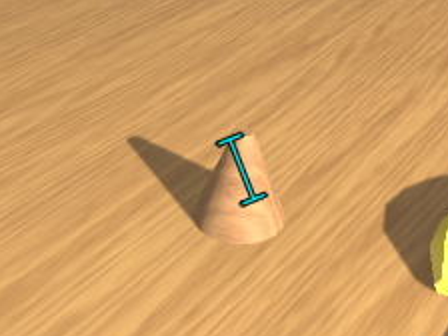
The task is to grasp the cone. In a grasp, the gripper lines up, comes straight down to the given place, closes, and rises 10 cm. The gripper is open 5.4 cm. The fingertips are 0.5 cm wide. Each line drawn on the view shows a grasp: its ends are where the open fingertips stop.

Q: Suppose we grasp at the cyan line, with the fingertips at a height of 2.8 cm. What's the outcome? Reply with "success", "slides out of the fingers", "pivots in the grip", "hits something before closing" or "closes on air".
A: success
